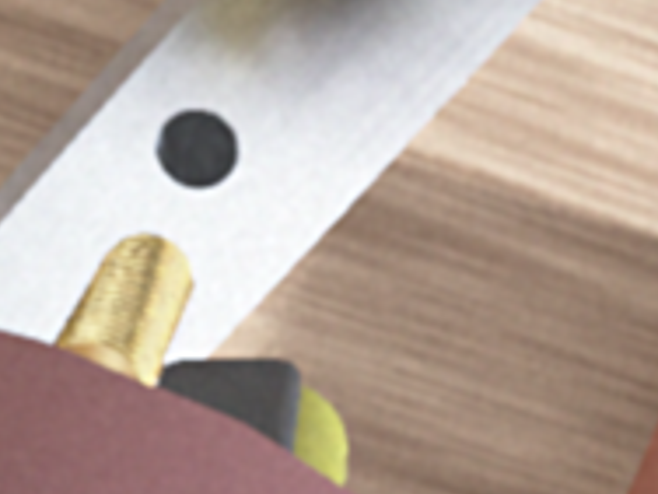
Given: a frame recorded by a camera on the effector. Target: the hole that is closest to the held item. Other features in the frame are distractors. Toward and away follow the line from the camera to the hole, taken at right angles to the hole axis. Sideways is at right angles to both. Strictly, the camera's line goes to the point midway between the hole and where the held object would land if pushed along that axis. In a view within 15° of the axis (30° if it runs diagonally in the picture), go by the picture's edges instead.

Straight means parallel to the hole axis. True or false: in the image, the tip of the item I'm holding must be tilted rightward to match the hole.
False

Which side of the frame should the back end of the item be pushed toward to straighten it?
Right
